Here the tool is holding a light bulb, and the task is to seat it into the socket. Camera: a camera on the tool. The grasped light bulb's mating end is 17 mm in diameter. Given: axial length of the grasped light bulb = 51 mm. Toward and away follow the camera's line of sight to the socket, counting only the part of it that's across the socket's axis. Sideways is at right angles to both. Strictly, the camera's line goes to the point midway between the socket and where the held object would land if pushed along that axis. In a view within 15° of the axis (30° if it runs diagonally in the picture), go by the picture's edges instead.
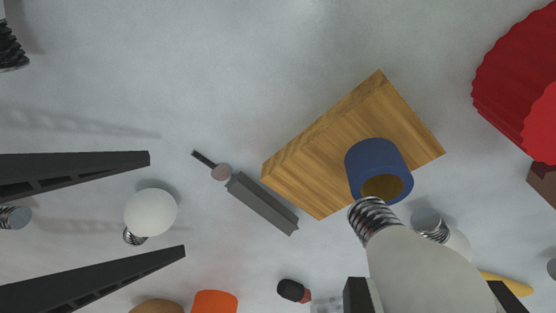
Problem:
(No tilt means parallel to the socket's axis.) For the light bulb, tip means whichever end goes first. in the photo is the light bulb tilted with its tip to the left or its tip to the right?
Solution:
left
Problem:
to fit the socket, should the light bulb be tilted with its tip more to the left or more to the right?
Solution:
right
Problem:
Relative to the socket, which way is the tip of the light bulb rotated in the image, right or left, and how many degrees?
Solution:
Left, 17 degrees
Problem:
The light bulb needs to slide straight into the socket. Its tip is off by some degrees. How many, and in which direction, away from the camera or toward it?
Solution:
2 degrees, away from the camera.
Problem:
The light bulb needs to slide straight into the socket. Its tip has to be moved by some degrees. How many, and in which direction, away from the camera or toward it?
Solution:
2 degrees, toward the camera.
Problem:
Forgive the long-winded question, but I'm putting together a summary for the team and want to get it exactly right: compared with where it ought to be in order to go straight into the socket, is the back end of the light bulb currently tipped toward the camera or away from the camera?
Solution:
Toward
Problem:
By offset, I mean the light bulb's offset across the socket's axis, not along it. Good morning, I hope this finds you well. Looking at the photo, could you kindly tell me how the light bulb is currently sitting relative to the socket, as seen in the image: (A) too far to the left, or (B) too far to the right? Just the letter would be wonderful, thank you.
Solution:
A
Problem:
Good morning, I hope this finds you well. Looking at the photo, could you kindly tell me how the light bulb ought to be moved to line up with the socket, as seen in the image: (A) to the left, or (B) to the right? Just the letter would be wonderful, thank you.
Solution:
B
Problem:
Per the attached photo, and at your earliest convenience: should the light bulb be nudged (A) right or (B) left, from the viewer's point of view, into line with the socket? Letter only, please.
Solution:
A
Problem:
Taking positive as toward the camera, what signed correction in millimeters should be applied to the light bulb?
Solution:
+2 mm
